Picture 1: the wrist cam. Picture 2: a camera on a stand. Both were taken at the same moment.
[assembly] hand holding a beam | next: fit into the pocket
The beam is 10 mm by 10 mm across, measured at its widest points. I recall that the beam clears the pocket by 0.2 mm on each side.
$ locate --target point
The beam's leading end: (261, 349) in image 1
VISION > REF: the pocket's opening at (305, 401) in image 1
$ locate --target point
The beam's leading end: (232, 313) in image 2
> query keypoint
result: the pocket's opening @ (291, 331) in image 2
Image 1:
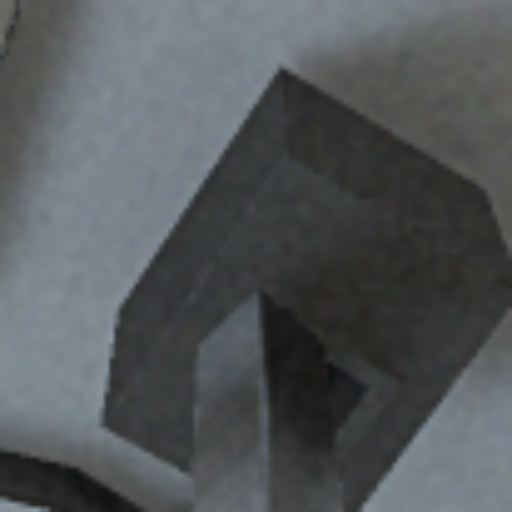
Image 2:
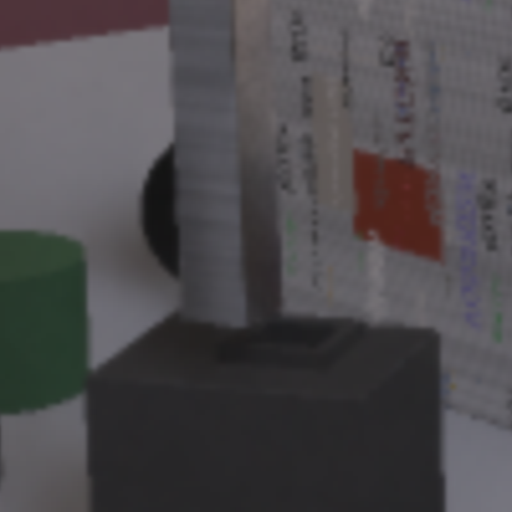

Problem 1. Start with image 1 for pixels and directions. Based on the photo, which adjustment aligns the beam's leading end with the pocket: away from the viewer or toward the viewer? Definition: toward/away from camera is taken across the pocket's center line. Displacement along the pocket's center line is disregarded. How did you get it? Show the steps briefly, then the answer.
Image 1: tip at (261, 349), pocket at (305, 401)
Image 2: tip at (232, 313), pocket at (291, 331)
Let g be the gap along the axis, d the offset away from image 1's camera, and s the offset to the right in image 1
s ≈ -4.5 mm
In image 1 it looks -5.8 mm out along the axis: 0.45 g + 0.89 d + 0.02 s = -5.8
In image 2 it looks 2.7 mm out along the axis: 0.96 g + 0.07 d + 0.28 s = 2.7
Solving: g = 4.8 mm, d = -8.8 mm
=> away

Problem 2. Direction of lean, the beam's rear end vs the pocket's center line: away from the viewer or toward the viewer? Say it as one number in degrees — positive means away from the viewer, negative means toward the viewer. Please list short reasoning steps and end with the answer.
Tip at (261, 349)
30 mm back along its center line: (265, 492)
If it were straight, that would be at (265, 492)
The difference has a component of 0.0 px toward the viewer
At about 9.79 px/mm, that's 0.0 / 9.79 = 0.0 mm
Its rear end leans asin(0.0 / 30) = 0° that way
=> 0

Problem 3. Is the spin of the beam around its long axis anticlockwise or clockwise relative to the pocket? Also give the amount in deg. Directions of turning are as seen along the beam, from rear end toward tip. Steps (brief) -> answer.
Across its tip, its midline runs from (226, 319) to (295, 378)
Matched to the pocket, that would run from (221, 325) to (300, 372)
So it's rolled about 11° clockwise
=> clockwise, 11°

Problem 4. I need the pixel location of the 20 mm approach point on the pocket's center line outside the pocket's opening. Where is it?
(312, 494)

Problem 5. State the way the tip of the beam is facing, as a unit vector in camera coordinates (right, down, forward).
[0.02, -0.32, 0.95]

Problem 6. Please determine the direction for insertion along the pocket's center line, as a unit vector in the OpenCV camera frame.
[0.02, -0.32, 0.95]

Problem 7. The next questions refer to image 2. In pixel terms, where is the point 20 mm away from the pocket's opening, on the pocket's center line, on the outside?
(285, 184)

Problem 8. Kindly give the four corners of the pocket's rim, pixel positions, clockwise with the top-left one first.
(241, 340), (269, 318), (341, 323), (314, 346)

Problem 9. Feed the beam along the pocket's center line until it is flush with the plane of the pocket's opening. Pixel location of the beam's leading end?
(234, 349)

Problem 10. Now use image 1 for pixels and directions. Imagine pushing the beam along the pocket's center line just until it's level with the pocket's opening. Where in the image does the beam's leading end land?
(260, 329)

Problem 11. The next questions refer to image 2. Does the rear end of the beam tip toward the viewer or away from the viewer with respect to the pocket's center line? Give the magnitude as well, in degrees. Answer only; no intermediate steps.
0°
